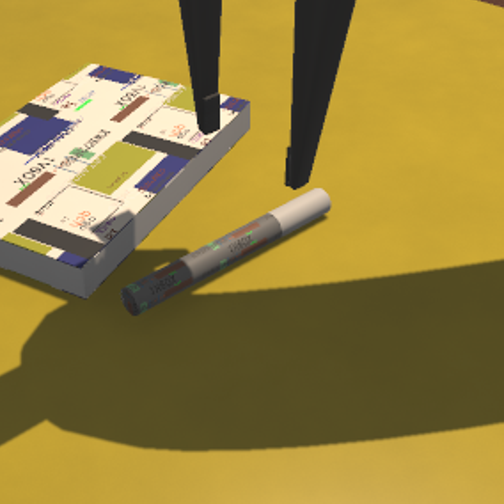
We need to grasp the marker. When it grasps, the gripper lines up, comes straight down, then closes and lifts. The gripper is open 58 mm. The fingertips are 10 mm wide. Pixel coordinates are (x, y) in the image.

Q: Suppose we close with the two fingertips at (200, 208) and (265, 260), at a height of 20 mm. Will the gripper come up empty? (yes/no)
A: yes
